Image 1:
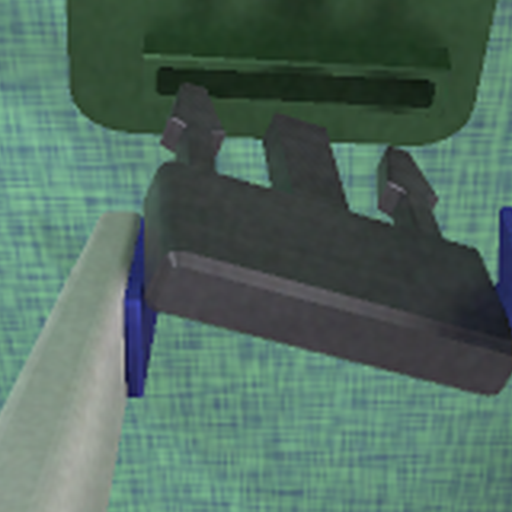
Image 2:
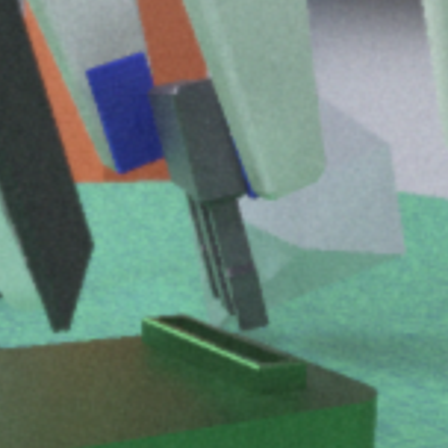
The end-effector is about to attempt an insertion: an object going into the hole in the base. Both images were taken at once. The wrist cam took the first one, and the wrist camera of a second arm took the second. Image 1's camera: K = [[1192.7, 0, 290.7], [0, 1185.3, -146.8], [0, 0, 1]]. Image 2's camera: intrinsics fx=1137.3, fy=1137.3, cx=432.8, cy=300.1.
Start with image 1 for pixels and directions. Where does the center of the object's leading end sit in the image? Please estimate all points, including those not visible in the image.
(293, 131)

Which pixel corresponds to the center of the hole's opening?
(295, 87)

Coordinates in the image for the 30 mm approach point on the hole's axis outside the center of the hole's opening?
(297, 281)

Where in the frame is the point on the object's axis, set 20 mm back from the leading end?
(316, 227)

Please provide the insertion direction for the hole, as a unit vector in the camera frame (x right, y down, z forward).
[0.00, -0.54, 0.84]

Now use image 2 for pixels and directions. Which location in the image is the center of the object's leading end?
(238, 309)

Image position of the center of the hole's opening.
(219, 337)

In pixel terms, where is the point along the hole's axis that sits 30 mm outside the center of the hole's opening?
(222, 151)

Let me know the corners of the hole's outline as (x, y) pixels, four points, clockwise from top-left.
(155, 318), (181, 315), (291, 360), (263, 363)

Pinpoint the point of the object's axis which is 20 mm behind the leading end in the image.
(207, 190)

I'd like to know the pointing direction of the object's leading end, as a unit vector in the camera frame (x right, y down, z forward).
[0.20, 0.95, 0.25]

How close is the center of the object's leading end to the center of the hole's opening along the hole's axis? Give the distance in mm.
4.4 mm

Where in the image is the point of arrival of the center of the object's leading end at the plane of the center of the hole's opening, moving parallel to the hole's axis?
(238, 335)

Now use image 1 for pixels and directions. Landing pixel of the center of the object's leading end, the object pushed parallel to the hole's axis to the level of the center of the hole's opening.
(293, 107)

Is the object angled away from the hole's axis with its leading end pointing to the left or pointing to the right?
left

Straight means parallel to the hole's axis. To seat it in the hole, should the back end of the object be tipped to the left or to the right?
left

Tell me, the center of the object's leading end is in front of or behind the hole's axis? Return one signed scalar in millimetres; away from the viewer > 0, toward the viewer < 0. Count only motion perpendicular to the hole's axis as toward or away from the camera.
3.5

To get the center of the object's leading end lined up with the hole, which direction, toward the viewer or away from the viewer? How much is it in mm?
toward, 3.5 mm

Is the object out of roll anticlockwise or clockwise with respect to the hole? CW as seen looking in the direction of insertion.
clockwise

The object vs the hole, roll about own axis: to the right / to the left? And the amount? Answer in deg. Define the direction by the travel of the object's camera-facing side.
right, 20°

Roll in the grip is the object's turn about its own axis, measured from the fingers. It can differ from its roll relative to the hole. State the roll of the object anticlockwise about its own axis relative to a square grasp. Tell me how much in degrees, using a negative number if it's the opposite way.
-23

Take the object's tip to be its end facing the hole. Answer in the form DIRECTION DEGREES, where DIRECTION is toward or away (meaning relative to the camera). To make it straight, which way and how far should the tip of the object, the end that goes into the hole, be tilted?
toward 14
